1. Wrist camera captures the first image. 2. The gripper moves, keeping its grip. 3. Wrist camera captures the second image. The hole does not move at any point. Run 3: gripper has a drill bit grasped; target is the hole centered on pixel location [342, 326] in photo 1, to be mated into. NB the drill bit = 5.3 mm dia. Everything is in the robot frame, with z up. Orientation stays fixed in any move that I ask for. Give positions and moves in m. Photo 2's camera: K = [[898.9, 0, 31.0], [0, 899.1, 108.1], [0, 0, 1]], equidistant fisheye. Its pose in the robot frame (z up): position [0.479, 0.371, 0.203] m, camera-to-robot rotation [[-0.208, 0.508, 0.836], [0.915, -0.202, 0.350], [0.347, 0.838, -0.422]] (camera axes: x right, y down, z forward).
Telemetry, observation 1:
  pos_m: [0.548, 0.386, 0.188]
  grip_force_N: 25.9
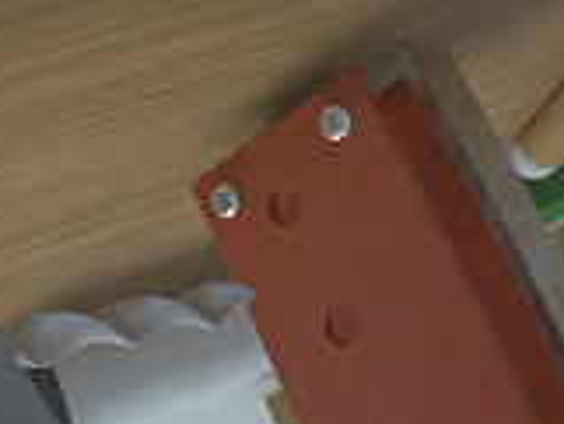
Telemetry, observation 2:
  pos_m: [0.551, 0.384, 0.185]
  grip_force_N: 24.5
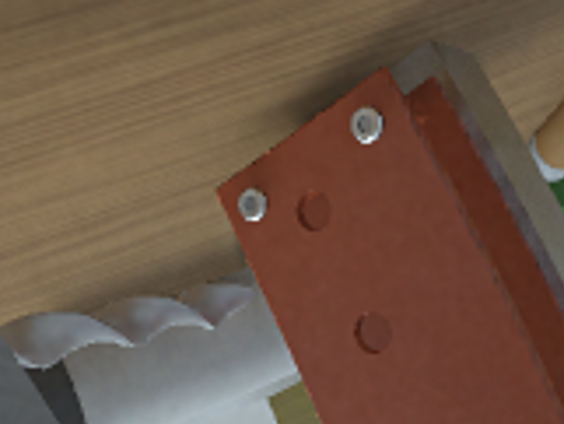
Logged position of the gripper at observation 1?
[0.548, 0.386, 0.188]
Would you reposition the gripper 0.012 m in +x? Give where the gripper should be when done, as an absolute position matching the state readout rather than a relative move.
[0.563, 0.384, 0.185]
